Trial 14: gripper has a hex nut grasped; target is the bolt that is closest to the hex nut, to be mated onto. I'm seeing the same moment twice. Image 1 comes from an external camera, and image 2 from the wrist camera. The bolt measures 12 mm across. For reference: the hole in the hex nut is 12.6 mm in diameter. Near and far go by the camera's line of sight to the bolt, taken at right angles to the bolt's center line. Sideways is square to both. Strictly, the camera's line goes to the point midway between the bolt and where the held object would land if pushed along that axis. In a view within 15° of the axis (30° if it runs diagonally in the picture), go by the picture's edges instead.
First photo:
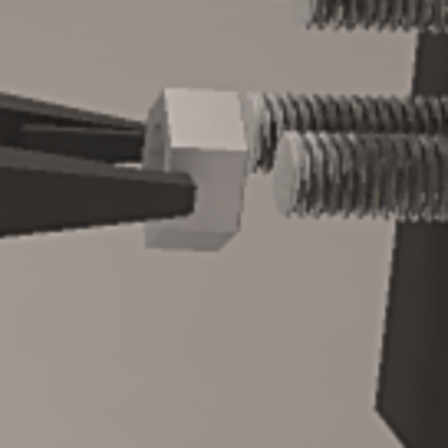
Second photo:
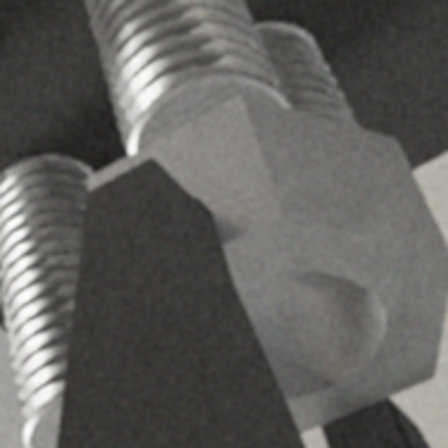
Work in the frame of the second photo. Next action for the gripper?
It's lined up and straight, so push it straight on.
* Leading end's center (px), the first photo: (230, 173)
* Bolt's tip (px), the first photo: (282, 174)
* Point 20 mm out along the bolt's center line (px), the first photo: (135, 171)
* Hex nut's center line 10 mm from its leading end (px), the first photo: (156, 169)
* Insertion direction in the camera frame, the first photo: [1.00, 0.01, 0.08]
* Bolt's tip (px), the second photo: (212, 142)
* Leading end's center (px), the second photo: (237, 214)
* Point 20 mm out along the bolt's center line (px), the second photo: (296, 372)
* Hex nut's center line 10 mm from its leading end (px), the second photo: (277, 337)
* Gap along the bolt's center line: 0.0071 m
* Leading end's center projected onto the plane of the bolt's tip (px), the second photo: (211, 143)
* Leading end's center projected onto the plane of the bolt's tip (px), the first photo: (282, 174)
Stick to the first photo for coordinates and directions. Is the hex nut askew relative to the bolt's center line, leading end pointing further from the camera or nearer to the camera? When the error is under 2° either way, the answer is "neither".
neither
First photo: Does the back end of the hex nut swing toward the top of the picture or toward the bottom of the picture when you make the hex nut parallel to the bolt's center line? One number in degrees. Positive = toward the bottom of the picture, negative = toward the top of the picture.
2.2
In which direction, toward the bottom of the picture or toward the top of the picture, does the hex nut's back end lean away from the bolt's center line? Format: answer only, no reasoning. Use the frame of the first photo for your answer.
Up
